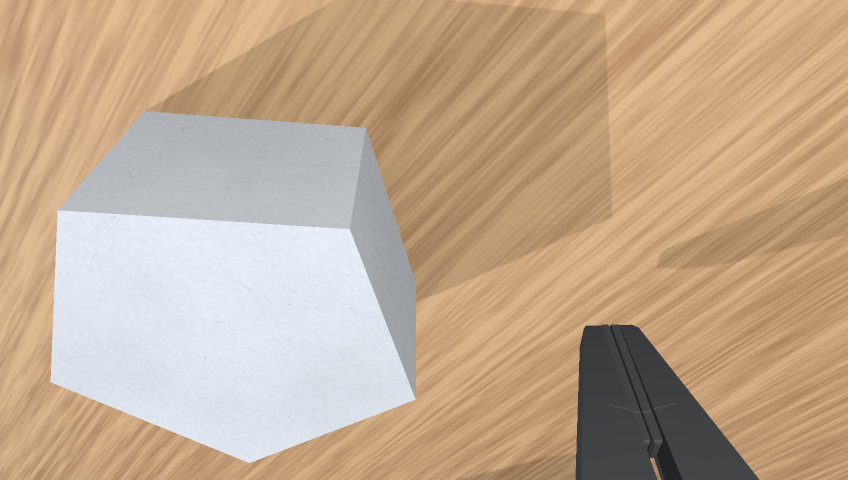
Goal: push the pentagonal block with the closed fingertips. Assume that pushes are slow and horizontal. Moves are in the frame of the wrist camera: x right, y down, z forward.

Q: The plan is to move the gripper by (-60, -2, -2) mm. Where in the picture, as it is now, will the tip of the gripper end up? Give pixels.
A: (266, 321)

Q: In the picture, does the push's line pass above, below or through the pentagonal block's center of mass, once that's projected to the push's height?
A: Below it

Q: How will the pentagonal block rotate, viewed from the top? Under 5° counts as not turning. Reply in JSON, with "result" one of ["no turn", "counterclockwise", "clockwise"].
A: {"result": "clockwise"}
